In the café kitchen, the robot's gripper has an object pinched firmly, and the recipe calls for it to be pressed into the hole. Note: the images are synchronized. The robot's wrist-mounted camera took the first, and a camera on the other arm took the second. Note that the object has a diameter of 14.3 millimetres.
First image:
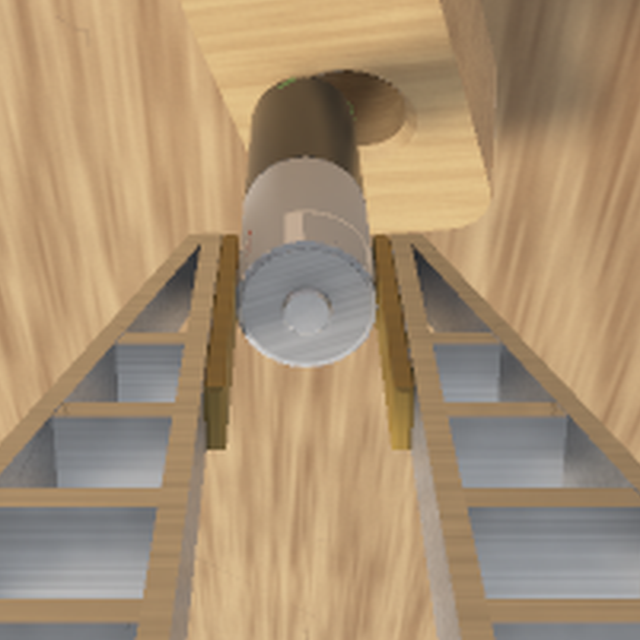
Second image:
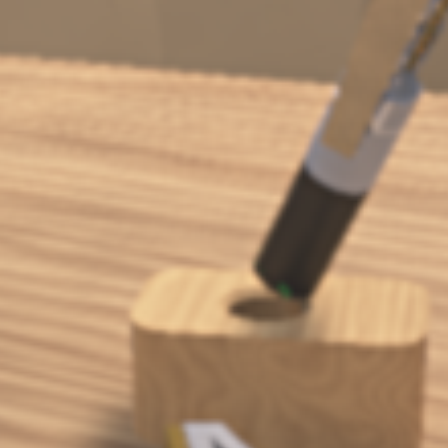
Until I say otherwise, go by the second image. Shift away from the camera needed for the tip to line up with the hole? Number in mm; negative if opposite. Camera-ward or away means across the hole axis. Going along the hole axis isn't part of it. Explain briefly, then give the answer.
The second image: tip at [285, 276], hole at [265, 303]
The first image: tip at [302, 124], hole at [350, 117]
Let g be the gap along the axis, d the offset away from the second image's camera, and s the offset to the right in the second image
s ≈ 3.9 mm
In the second image it looks 5.6 mm out along the axis: 0.92 g + 0.39 d = 5.6
In the first image it looks -6.3 mm across the axis (right is positive): -0.89 d - 0.46 s = -6.3
Solving: g = 3.9 mm, d = 5.1 mm
So: -5.1

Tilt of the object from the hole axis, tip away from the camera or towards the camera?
away

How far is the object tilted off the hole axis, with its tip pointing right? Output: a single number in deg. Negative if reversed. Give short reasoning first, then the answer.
Tip at [285, 276]
20 mm back along its center line: [322, 202]
If it were straight, that would be at [286, 182]
The difference has a component of 35.9 px right
At about 5.21 px/mm, that's 35.9 / 5.21 = 6.9 mm
Its tail end leans asin(6.9 / 20) = 20° that way, so its tip points left
So: -20
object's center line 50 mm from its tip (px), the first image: [306, 307]
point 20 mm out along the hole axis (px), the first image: [332, 228]
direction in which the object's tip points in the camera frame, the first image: [0.00, -0.34, 0.94]
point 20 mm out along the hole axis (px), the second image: [265, 209]
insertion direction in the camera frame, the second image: [0.06, 0.93, 0.35]
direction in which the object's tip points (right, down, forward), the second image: [-0.24, 0.73, 0.65]
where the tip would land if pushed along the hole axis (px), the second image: [284, 294]
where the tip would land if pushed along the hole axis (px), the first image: [307, 104]
